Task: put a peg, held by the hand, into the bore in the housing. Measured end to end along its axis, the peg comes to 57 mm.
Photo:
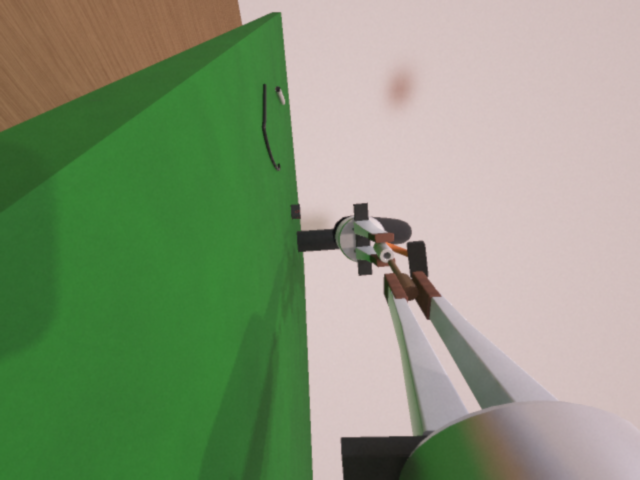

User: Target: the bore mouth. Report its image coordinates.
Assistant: [387, 255]
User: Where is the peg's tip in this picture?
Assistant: [390, 261]
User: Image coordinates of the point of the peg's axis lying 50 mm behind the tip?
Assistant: [406, 288]
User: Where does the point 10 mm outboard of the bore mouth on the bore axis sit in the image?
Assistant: [390, 259]
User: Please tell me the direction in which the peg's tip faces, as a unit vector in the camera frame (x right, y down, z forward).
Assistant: [0.04, -0.33, 0.94]
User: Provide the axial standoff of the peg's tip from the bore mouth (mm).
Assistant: 11.4 mm
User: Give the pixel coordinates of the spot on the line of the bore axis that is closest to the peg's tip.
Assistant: [390, 260]
